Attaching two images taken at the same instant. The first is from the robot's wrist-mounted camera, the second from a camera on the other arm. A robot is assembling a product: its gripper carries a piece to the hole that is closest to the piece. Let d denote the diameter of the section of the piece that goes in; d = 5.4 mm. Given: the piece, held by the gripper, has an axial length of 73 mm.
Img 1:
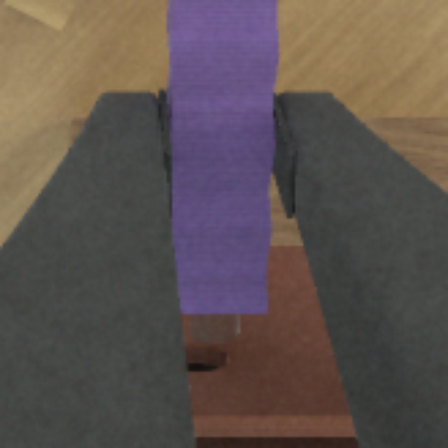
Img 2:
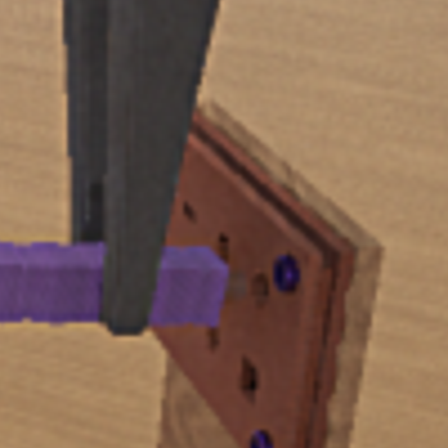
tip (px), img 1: (213, 331)
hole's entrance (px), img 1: (198, 357)
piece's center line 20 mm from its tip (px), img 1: (217, 161)
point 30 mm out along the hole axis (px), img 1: (203, 89)
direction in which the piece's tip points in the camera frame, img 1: [0.00, 0.93, 0.38]
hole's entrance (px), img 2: (260, 288)
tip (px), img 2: (240, 286)
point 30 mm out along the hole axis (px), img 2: (90, 301)
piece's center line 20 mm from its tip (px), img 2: (129, 284)
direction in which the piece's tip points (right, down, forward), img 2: [0.98, -0.01, 0.22]
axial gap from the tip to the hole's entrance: 3.0 mm
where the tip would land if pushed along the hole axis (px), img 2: (257, 285)
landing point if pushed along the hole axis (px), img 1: (212, 357)
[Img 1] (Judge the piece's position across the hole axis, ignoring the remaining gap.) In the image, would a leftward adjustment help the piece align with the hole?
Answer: Yes
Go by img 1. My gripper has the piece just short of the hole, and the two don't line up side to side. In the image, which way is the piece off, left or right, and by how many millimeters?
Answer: Right, 1.5 mm
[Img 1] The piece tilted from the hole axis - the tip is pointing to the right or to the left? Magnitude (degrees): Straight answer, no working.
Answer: 0.2 degrees left
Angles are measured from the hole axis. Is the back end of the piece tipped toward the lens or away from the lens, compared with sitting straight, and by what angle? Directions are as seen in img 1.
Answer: Toward the lens, 5.6°
